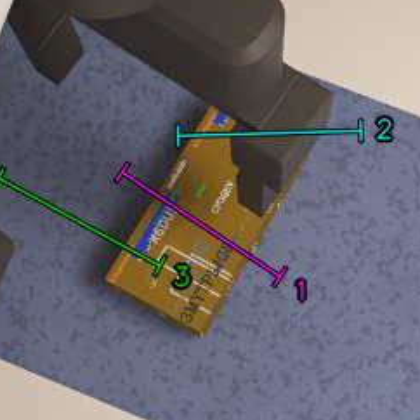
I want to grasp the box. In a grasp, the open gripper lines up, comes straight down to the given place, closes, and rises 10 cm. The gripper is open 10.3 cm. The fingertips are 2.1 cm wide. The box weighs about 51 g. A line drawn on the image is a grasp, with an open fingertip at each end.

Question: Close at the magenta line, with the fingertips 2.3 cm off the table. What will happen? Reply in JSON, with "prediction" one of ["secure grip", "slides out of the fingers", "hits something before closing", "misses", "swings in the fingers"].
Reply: {"prediction": "secure grip"}
